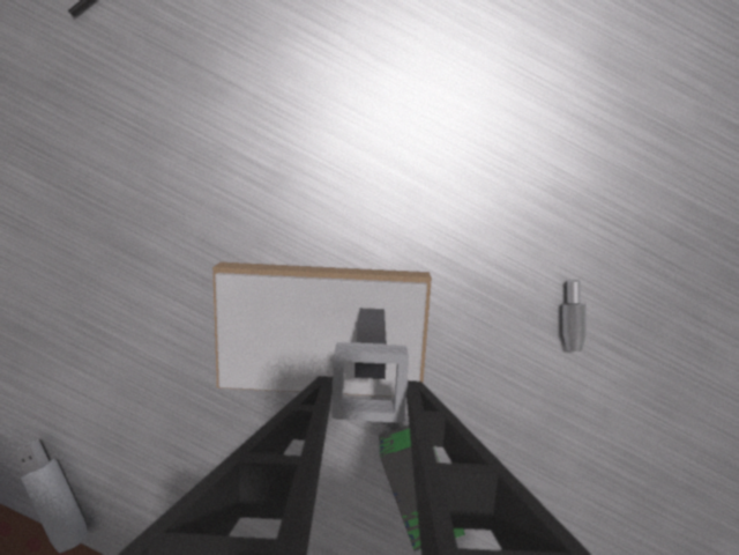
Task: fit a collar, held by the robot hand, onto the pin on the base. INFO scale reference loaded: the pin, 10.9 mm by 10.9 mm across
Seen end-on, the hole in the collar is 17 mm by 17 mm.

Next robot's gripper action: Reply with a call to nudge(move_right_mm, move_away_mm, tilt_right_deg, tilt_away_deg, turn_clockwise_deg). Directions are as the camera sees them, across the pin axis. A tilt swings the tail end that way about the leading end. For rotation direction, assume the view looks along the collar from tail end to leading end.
nudge(0.1, -1.1, 0, 0, 0)

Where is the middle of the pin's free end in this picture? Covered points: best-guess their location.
(370, 364)

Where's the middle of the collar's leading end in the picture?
(369, 376)

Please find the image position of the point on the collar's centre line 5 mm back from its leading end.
(369, 383)

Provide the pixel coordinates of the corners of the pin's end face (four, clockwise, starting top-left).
(355, 348), (387, 350), (385, 379), (354, 378)

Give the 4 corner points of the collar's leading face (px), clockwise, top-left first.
(335, 341), (407, 345), (403, 410), (333, 406)

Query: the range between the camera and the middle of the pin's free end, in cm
17.0 cm

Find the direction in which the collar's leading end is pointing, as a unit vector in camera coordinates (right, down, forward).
[0.02, -0.24, 0.97]

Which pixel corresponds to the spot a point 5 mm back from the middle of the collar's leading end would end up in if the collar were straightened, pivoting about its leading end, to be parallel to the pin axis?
(369, 383)

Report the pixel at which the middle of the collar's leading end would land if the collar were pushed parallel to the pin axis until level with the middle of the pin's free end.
(370, 367)
